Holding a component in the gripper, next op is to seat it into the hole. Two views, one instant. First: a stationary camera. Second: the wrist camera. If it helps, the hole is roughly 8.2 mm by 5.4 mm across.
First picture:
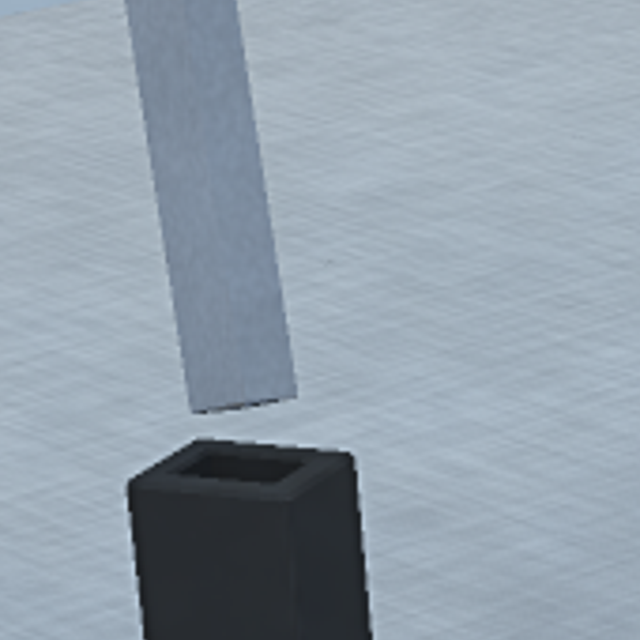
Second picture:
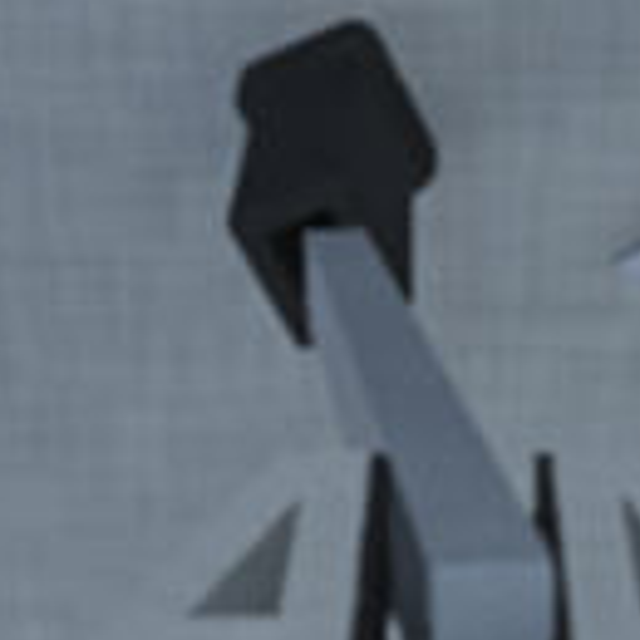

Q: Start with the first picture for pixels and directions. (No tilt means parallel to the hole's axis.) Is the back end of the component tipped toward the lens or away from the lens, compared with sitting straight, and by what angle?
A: Away from the lens, 19°
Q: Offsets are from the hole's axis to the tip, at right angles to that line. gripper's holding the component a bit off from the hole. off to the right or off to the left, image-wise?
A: to the right
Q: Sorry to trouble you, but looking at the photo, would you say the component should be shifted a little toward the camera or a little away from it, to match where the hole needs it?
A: toward
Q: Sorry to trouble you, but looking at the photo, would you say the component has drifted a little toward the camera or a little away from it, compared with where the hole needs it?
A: away
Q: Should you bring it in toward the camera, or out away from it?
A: In toward the camera
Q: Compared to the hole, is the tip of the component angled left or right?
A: Right.
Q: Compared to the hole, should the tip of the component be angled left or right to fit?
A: Left.
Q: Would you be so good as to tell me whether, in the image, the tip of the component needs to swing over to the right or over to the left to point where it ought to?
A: It needs to swing 3° over to the left.
